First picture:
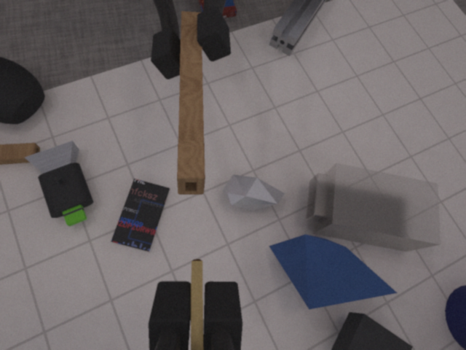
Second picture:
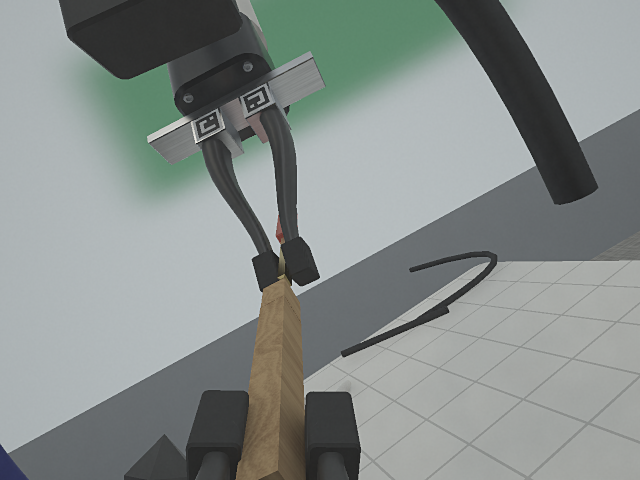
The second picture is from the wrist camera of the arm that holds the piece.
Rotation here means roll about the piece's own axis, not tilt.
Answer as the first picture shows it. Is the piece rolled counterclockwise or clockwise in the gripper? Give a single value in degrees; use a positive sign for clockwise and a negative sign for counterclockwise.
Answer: 30.7
